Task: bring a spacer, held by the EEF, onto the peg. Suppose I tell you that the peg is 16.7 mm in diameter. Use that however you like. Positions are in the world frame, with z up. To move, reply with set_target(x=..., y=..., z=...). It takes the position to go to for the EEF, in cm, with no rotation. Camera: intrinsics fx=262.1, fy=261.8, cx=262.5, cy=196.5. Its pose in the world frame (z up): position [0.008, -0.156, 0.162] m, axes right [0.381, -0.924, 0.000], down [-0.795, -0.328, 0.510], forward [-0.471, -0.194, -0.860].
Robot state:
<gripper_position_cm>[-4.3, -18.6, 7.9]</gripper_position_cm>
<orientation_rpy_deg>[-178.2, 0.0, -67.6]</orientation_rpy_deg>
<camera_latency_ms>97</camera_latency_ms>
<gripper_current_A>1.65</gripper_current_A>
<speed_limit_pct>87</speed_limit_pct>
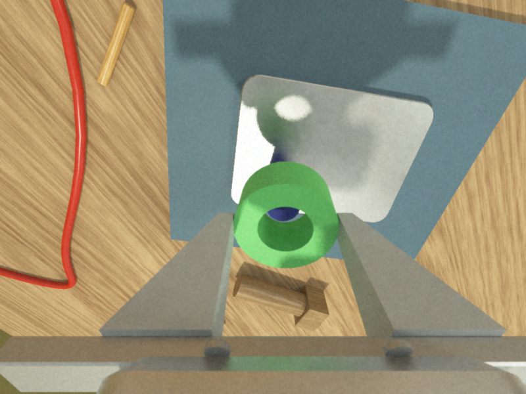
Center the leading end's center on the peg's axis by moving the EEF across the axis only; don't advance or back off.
set_target(x=-5.3, y=-19.1, z=7.9)
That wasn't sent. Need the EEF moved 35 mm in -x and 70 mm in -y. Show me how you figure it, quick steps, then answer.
Now at [-4.3, -18.6, 7.9]
Move by [-3.5, -7.0, 0.0]
x: -4.3 - 3.5 = -7.8
y: -18.6 - 7.0 = -25.6
z: 7.9 + 0.0 = 7.9
=> set_target(x=-7.8, y=-25.6, z=7.9)
